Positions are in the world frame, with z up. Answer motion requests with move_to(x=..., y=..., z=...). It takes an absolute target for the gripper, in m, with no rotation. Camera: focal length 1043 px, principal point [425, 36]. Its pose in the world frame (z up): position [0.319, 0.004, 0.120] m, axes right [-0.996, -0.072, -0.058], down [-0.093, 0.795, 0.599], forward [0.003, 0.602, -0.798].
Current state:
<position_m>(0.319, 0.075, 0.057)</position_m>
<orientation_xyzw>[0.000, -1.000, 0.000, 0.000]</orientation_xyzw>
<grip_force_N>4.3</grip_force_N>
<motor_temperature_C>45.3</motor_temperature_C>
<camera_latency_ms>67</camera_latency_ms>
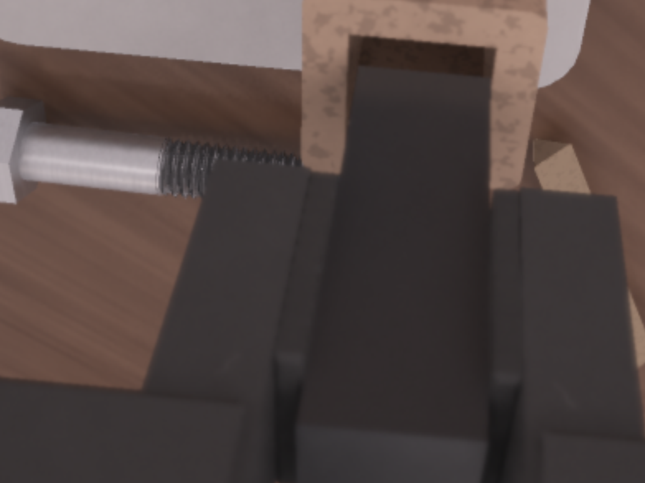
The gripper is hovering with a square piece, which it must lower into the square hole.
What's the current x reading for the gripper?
0.319 m

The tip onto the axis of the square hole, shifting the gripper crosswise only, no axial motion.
move_to(x=0.320, y=0.074, z=0.057)
